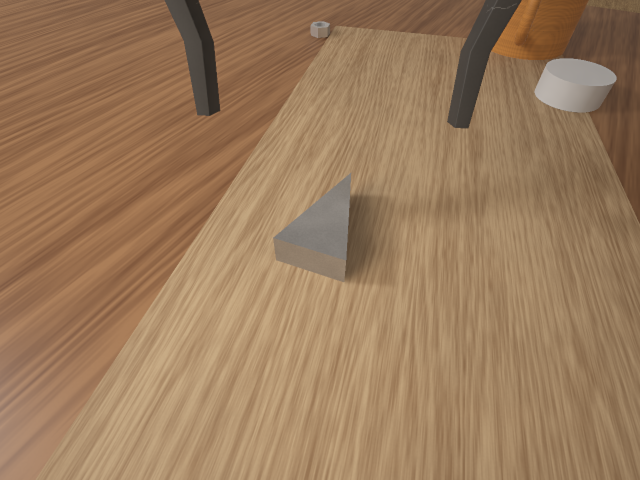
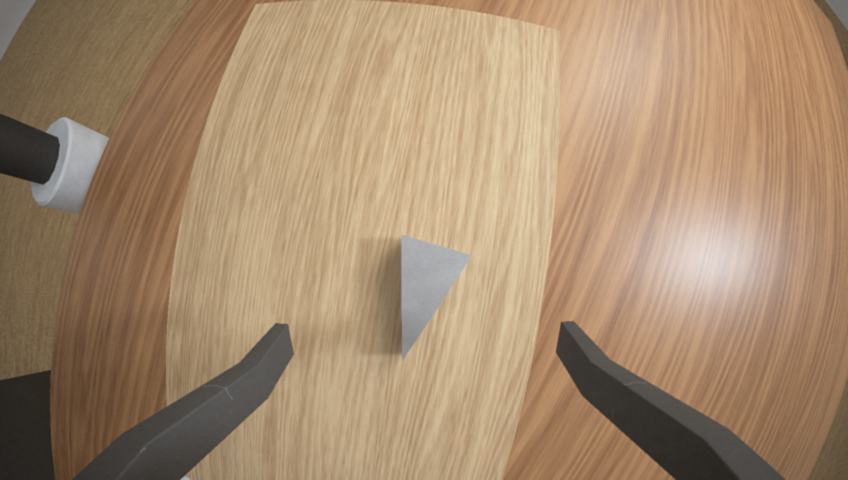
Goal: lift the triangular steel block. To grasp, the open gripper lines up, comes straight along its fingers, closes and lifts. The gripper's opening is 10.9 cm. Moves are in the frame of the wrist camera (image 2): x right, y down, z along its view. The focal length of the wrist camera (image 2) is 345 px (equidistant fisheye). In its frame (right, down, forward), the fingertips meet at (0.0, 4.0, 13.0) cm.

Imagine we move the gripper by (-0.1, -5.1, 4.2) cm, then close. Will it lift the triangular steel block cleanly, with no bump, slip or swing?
No.
